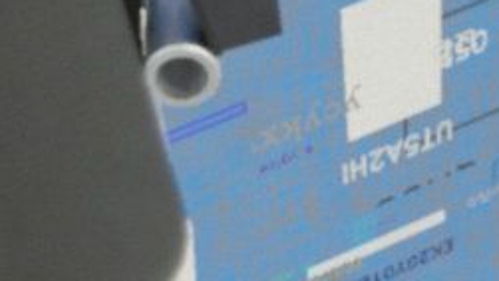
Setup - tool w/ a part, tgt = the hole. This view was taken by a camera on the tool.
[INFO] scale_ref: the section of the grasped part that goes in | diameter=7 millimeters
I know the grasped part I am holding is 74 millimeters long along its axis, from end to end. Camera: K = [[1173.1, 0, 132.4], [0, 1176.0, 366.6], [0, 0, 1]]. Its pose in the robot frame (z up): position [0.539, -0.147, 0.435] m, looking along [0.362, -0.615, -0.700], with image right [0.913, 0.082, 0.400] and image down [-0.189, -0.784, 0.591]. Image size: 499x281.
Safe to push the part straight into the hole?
Not yet. Tilt the part's back end 7° farther from the camera, pivoting on its tip. Shift the part 0.44 cm right and 0.07 cm farther from the camera. Then guide it straight in.

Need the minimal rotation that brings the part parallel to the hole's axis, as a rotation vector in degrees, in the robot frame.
[7, -1, 3]

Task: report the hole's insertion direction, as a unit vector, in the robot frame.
[0.39, 0.25, -0.89]

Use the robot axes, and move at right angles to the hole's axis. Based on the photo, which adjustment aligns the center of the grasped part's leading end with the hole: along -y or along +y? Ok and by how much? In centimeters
0.02 cm -y

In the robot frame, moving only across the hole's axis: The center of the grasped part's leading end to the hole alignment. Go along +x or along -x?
+x

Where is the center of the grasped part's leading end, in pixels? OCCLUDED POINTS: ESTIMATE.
[152, 89]

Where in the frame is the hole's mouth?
[181, 78]

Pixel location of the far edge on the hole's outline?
[181, 99]

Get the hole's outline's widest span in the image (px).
54

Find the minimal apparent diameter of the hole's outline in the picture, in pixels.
43

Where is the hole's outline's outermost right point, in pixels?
[208, 78]

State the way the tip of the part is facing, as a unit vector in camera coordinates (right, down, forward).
[-0.01, -0.71, 0.70]

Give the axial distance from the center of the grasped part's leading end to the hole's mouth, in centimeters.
0.33

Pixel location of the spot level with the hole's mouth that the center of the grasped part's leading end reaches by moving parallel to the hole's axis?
[152, 74]
